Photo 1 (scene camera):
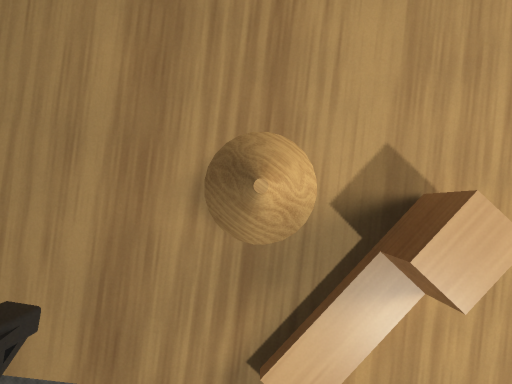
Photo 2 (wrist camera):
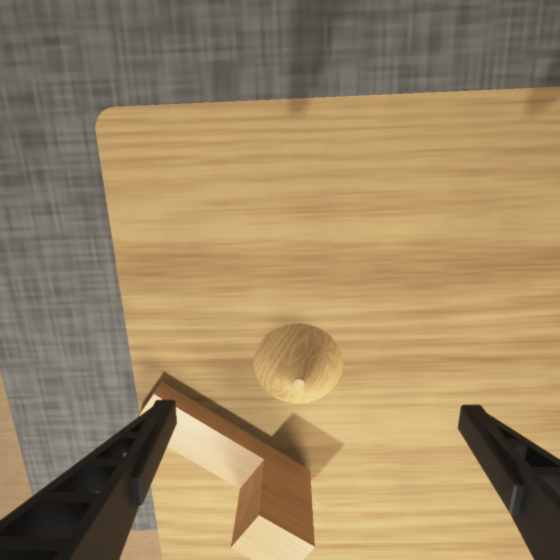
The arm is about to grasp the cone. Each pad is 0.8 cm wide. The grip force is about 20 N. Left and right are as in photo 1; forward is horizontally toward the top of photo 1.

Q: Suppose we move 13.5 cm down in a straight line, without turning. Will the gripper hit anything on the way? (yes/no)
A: no
